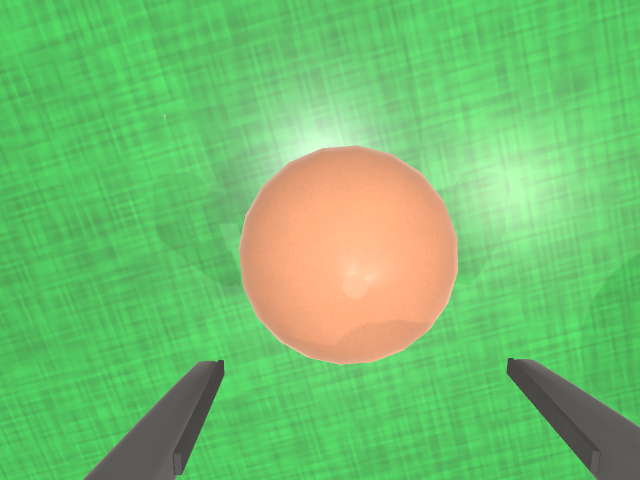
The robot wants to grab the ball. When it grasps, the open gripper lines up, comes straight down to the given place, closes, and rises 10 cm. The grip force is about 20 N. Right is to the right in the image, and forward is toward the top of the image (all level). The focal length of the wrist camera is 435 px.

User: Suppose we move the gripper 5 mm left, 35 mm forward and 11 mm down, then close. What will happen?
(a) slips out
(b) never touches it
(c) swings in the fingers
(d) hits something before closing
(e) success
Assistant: e

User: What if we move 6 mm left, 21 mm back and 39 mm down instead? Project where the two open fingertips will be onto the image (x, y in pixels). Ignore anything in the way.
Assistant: (231, 369) and (446, 368)

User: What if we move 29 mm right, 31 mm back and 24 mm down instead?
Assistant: (316, 411) and (547, 409)
